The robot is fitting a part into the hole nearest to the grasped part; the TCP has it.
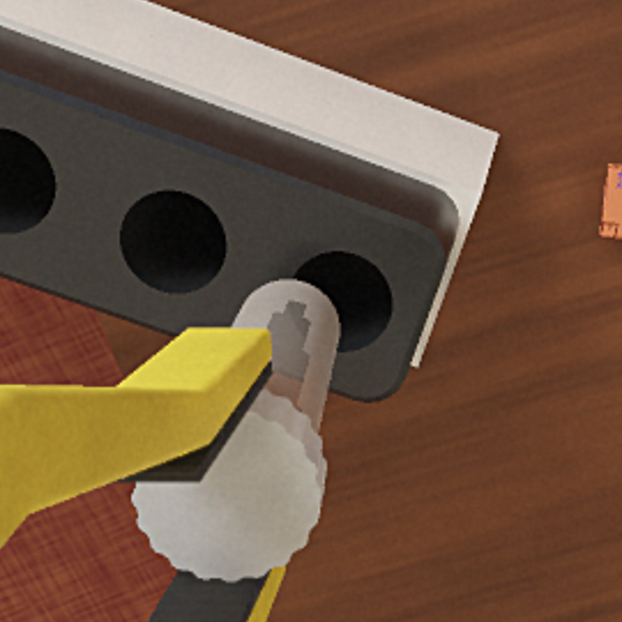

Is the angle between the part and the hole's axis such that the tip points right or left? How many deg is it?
6° left
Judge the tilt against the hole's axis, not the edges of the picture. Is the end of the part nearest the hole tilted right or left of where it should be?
left
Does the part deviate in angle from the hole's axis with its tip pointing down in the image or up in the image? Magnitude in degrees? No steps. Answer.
2° down
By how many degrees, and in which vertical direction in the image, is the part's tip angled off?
2° down
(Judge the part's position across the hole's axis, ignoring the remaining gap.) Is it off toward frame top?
No
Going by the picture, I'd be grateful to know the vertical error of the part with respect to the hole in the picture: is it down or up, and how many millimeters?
Down, 0.8 mm
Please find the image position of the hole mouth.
(340, 302)
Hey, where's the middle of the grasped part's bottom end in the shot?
(289, 327)
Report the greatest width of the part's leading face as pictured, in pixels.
92
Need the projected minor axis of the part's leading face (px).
86
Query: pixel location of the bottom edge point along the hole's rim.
(342, 352)
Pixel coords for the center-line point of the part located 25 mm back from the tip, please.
(273, 370)
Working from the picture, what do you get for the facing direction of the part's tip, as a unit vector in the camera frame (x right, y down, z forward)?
[-0.11, -0.24, 0.96]
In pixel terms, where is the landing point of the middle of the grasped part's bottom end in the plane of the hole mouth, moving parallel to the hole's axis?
(303, 306)
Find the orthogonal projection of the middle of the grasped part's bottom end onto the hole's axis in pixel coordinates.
(328, 322)
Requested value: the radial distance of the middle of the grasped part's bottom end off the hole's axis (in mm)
6.5
